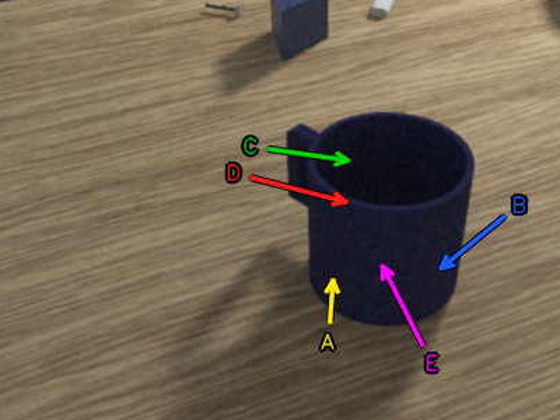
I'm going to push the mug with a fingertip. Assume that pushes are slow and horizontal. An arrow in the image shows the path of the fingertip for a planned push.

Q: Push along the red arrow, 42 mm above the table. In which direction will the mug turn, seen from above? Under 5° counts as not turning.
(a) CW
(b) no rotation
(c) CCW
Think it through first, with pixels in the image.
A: The push goes from (251, 177) to (345, 201).
In the image, it goes mostly right.
The center of mass is at (377, 222). Projected to the push's height, it's at (378, 210).
The push's line passes through the center of mass.
Pushing right, through the center of mass, slides it with almost no turn.
Answer: b
